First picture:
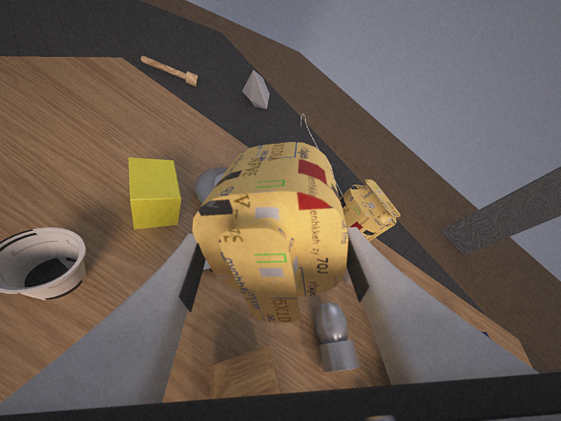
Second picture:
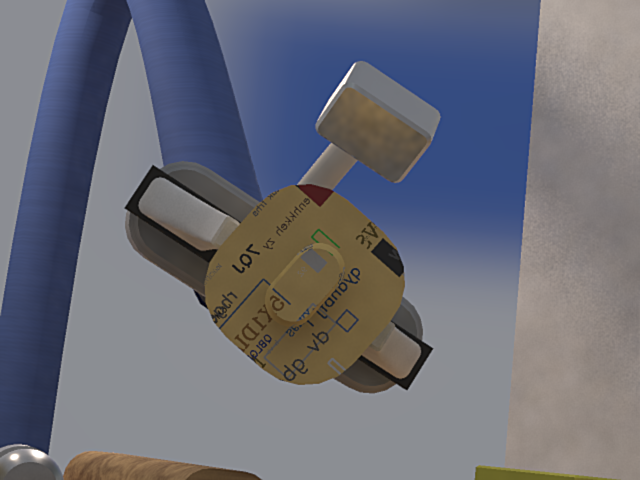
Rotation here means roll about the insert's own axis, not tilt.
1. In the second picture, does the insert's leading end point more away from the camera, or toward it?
toward

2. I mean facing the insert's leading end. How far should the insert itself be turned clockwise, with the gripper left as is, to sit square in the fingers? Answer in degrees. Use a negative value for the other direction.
-8.3

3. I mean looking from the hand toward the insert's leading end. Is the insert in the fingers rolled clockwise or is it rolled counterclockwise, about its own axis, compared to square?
counterclockwise
